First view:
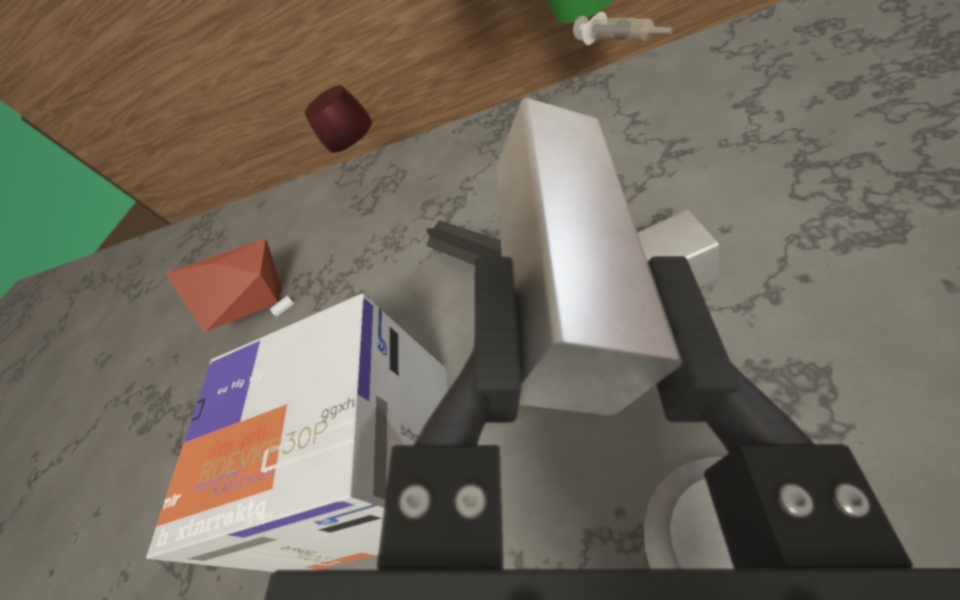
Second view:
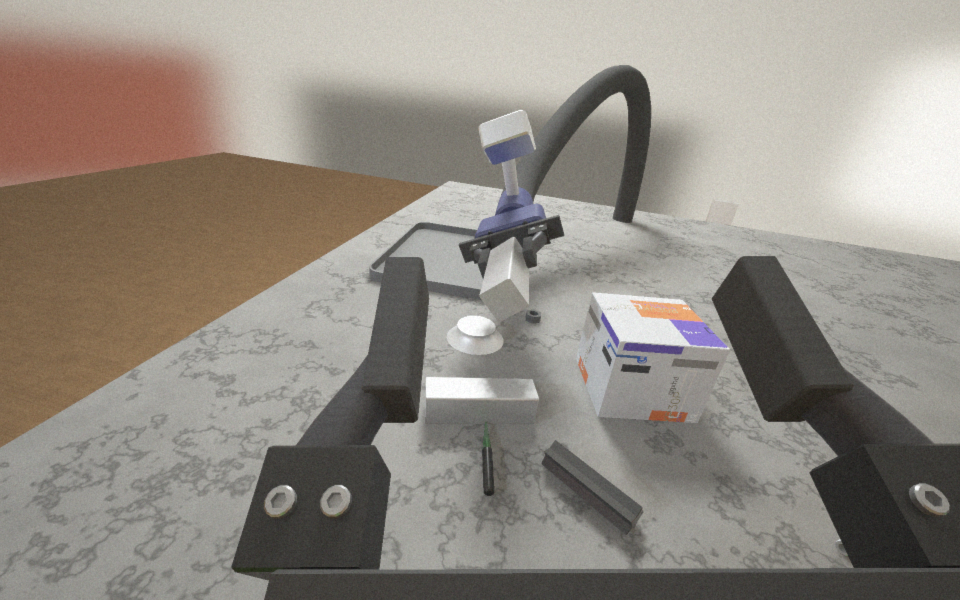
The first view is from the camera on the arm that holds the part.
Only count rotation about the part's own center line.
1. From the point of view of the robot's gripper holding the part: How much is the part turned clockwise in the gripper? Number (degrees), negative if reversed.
16
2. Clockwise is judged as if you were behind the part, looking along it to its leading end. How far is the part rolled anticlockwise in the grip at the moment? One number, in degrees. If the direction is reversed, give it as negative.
-16
